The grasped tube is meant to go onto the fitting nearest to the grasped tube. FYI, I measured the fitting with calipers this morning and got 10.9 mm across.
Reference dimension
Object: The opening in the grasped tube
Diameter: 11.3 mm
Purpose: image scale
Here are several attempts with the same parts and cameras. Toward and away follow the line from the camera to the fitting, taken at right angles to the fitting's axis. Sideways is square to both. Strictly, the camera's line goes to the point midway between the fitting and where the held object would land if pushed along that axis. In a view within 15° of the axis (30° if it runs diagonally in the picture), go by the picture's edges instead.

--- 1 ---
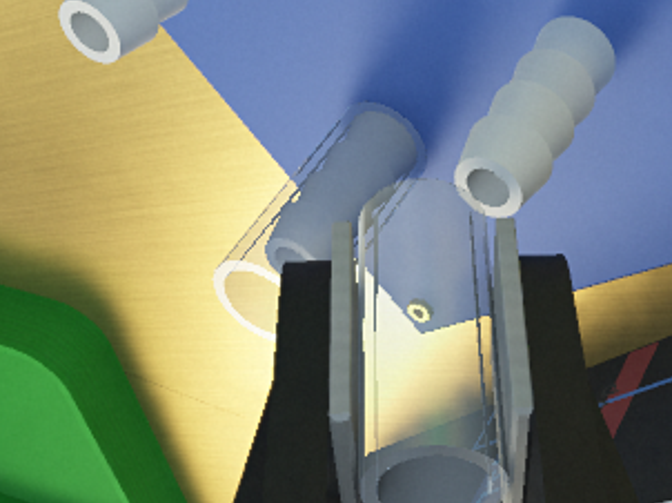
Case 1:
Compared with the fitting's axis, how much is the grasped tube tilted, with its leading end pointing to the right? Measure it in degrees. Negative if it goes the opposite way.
-25

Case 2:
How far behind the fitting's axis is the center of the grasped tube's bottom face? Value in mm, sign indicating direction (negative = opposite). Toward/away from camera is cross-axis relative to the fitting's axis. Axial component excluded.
3.5
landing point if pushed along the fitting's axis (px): (449, 186)
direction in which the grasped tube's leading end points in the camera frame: [-0.07, -0.82, 0.57]
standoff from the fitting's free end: 7.2 mm

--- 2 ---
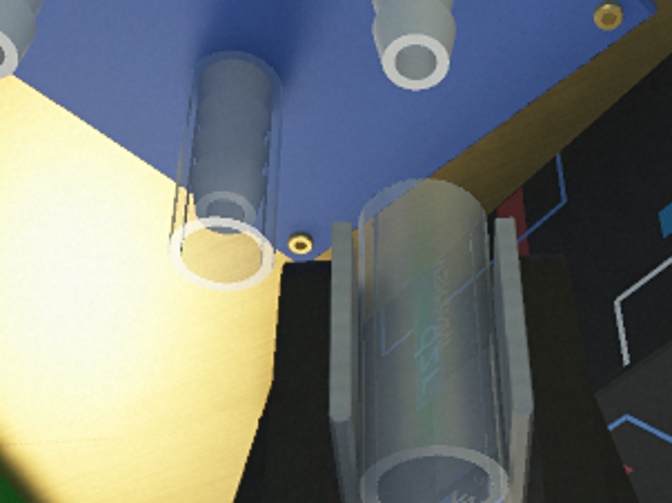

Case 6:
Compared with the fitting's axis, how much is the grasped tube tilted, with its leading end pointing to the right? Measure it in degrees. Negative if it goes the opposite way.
0

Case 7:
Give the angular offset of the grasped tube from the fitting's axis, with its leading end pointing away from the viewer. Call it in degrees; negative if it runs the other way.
0

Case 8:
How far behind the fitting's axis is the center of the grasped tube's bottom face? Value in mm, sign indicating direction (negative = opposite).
0.0
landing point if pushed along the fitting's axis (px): (415, 62)
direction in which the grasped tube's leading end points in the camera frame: [-0.07, -0.82, 0.57]
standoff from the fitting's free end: 29.1 mm

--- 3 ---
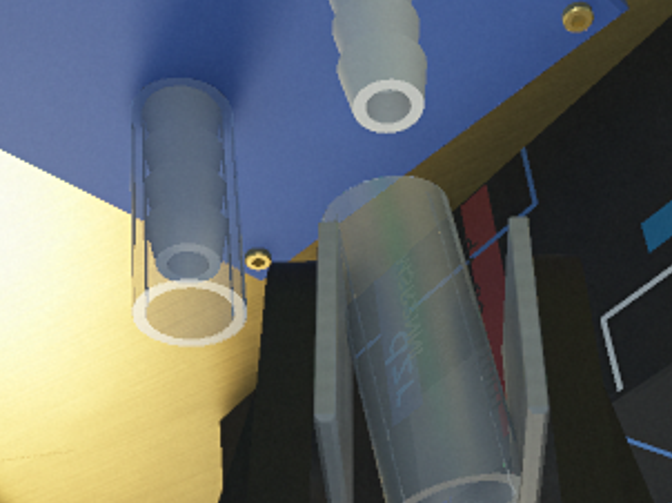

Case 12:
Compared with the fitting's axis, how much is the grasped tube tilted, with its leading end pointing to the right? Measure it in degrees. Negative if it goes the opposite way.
-5

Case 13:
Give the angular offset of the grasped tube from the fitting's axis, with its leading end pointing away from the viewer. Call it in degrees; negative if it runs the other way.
-6

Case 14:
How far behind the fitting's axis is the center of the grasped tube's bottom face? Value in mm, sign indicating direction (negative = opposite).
0.3
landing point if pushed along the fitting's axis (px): (369, 111)
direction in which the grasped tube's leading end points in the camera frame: [-0.25, -0.89, 0.38]
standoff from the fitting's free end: 16.1 mm

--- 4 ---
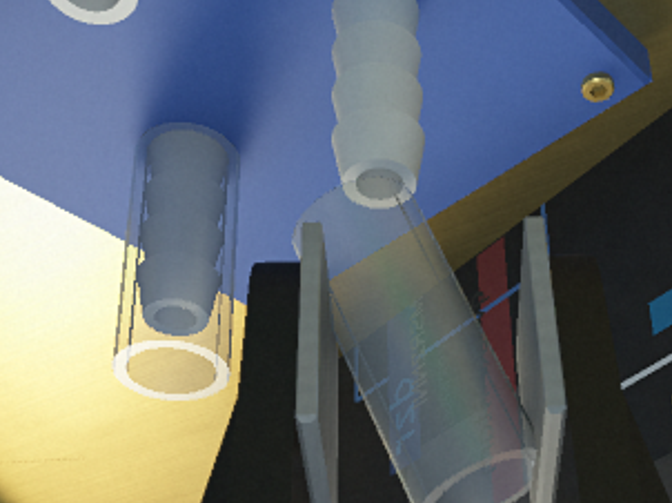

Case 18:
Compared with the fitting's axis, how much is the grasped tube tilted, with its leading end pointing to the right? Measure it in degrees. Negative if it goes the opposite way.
-21

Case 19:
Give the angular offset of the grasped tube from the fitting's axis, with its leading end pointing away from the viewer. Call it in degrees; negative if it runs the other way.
-1
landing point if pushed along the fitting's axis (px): (353, 184)
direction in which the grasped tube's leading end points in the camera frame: [-0.42, -0.83, 0.38]
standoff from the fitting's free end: 5.4 mm

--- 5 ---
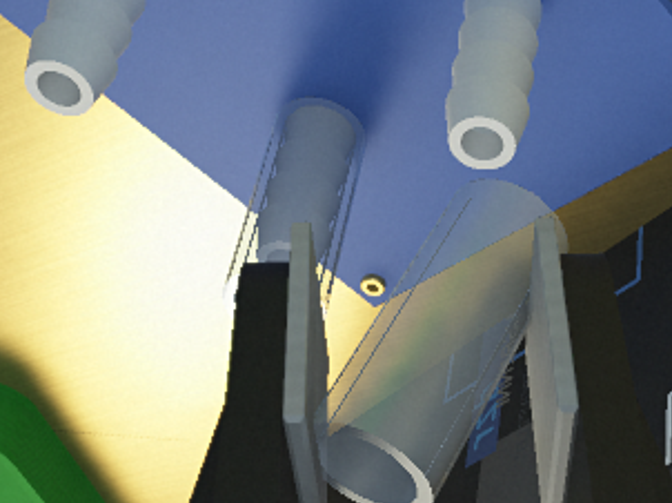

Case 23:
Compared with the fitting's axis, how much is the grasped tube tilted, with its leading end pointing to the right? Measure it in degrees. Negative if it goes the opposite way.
18

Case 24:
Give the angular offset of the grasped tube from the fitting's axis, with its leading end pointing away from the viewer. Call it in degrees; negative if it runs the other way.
-3

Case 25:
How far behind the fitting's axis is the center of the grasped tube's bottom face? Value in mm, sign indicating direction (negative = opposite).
-4.8
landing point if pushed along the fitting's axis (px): (523, 119)
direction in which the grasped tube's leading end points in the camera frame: [0.39, -0.76, 0.51]
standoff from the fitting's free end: 18.6 mm

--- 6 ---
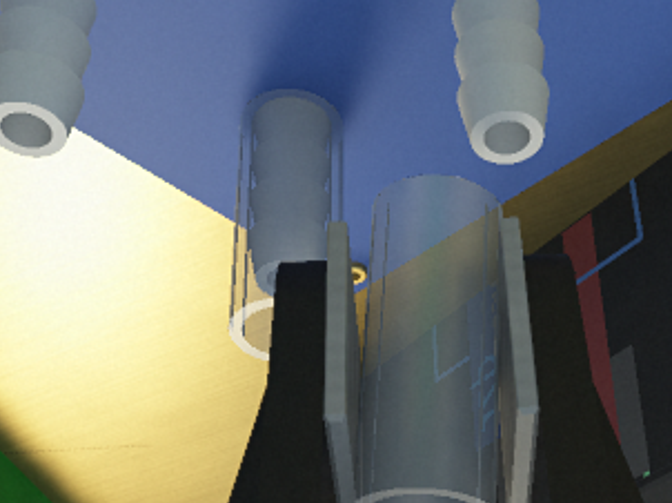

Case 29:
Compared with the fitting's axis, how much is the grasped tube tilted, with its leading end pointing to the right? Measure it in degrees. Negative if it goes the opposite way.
5

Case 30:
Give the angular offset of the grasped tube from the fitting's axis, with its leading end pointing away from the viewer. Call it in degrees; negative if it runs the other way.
-7

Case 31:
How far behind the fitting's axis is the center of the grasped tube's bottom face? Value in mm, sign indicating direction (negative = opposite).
1.4
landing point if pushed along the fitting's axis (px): (435, 151)
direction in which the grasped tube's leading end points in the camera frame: [0.02, -0.93, 0.37]
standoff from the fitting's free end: 8.9 mm

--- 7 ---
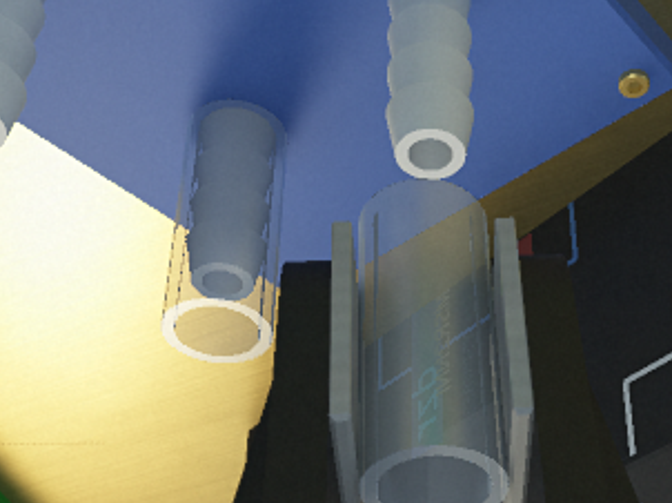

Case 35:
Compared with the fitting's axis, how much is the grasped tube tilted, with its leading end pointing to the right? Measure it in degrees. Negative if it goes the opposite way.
-2

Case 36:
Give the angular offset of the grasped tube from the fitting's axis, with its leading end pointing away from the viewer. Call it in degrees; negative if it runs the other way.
4

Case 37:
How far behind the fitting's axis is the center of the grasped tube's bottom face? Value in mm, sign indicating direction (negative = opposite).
-1.7
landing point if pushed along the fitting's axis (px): (422, 144)
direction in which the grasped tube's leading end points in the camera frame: [-0.07, -0.82, 0.57]
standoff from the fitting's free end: 12.5 mm

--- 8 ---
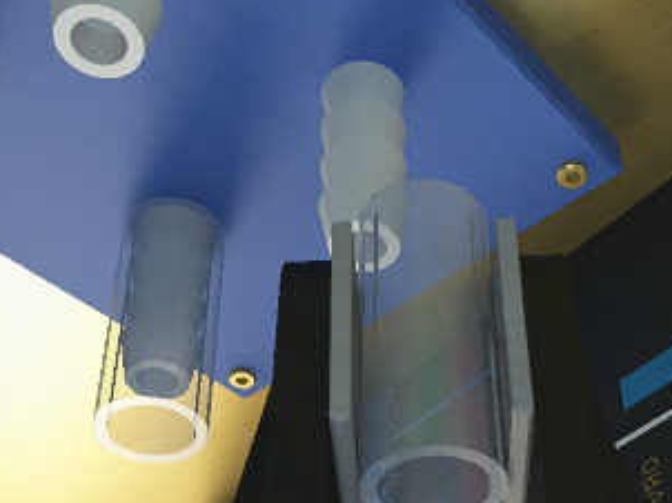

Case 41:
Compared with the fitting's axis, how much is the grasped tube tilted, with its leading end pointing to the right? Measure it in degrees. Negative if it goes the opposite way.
0

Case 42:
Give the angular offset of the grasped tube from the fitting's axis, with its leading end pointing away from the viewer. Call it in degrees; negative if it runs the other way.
0

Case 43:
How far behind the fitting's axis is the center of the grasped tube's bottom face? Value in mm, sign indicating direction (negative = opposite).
-6.2
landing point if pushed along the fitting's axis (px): (422, 208)
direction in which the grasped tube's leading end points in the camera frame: [-0.07, -0.82, 0.57]
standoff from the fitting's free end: 2.7 mm
